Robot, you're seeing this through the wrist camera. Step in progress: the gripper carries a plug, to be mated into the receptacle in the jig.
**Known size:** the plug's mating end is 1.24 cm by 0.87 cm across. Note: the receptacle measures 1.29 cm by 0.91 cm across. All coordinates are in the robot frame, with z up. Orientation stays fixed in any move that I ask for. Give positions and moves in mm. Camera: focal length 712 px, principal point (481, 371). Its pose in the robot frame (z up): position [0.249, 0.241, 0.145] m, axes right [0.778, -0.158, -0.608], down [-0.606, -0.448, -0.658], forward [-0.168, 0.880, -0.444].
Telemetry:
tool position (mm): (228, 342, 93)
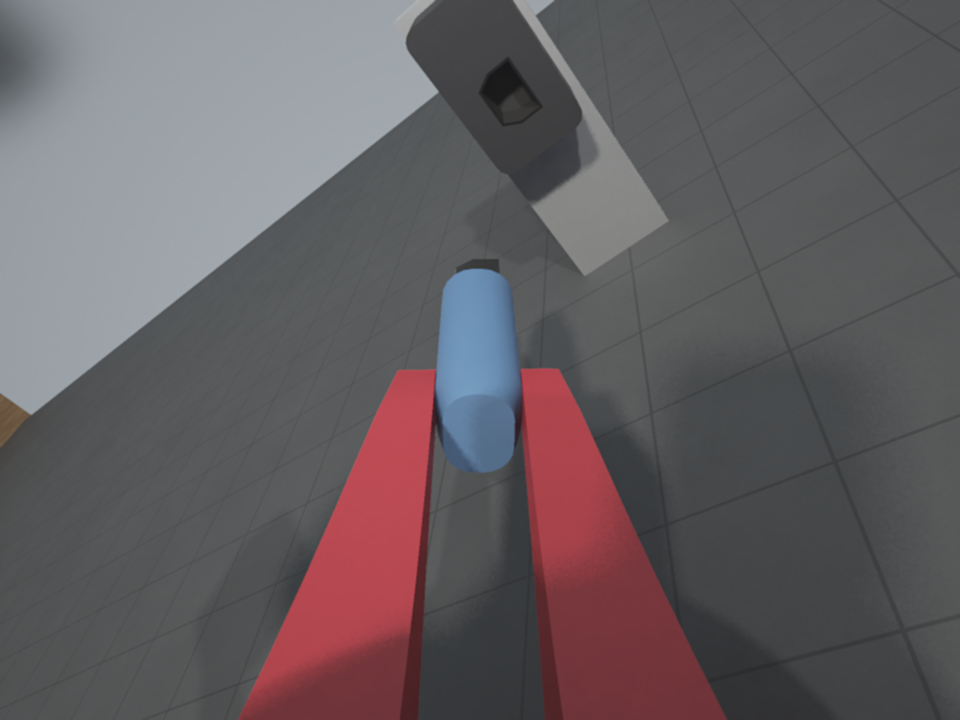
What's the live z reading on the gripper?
93 mm
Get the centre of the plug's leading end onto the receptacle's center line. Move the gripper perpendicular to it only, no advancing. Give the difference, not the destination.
(23, -4, 18)
